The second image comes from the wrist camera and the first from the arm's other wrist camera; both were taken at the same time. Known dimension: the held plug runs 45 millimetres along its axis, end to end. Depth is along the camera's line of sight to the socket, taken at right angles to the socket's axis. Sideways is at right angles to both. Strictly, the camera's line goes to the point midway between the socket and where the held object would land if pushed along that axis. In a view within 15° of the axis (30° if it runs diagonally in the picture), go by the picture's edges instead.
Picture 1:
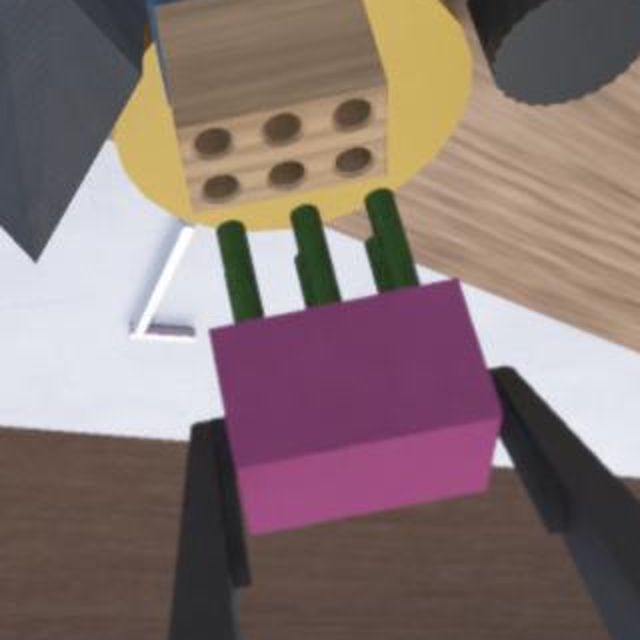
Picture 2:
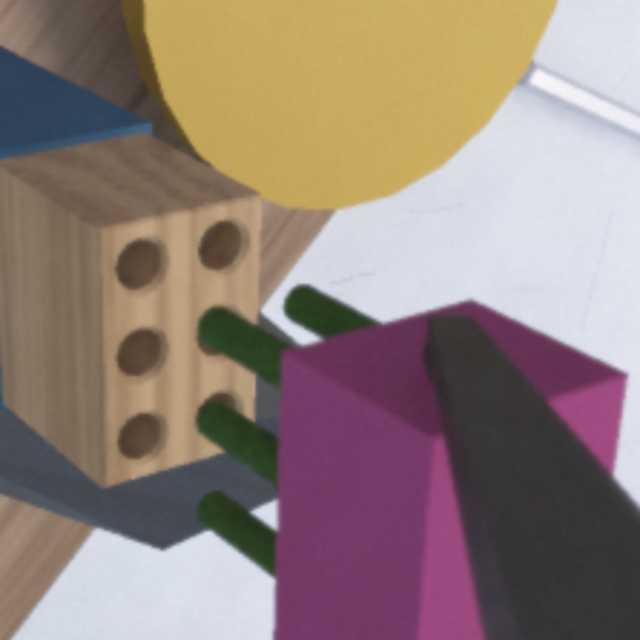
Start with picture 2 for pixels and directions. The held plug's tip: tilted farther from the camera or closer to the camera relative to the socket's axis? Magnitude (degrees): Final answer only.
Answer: 0°

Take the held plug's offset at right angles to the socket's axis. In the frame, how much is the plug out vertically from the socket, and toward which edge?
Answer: 1 mm, toward the bottom edge

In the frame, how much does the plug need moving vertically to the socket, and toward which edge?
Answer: 1 mm, toward the top edge

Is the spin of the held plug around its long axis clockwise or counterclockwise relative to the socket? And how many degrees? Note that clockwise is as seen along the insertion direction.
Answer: 0°

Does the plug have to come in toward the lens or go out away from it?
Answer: out

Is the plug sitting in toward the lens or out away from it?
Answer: in
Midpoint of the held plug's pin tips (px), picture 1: (305, 235)
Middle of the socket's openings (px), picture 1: (285, 153)
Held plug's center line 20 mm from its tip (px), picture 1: (331, 337)
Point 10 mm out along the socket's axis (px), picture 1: (295, 197)
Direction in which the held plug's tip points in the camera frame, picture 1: [-0.13, -0.86, 0.49]
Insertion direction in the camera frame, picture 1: [-0.11, -0.86, 0.50]
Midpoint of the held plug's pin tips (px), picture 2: (255, 407)
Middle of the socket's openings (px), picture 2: (181, 344)
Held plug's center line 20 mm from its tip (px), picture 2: (359, 473)
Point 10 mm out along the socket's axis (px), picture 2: (224, 373)
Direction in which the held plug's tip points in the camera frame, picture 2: [-0.52, -0.42, 0.74]
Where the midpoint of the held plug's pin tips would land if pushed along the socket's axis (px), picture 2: (168, 347)
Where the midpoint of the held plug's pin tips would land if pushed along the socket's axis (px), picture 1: (284, 146)
